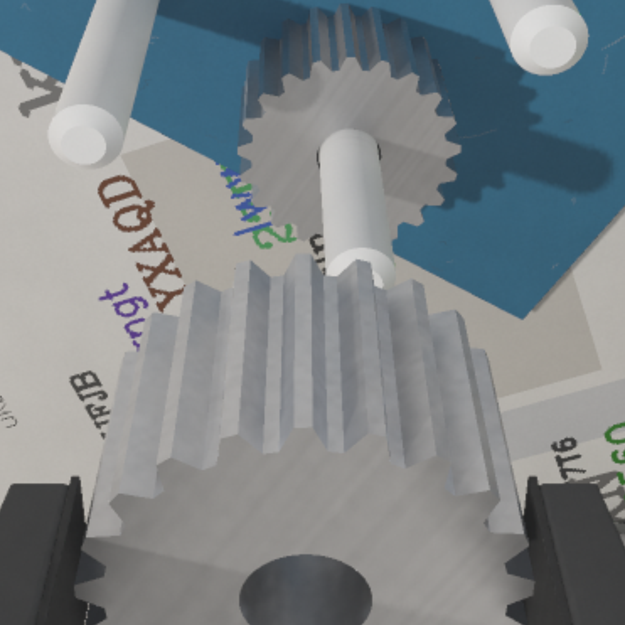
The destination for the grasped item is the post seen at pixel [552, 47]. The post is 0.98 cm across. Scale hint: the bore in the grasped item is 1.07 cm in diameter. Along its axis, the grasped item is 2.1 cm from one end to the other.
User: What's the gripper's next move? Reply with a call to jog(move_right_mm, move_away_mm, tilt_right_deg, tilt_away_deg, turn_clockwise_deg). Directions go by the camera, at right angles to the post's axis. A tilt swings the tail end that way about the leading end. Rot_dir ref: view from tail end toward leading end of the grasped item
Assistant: jog(35.0, -10.5, 1, 1, 0)
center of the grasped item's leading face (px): (305, 409)
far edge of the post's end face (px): (556, 67)
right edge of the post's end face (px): (575, 42)
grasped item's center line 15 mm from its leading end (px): (305, 537)
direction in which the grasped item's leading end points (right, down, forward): [0.00, -0.43, 0.90]
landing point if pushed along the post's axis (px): (299, 176)
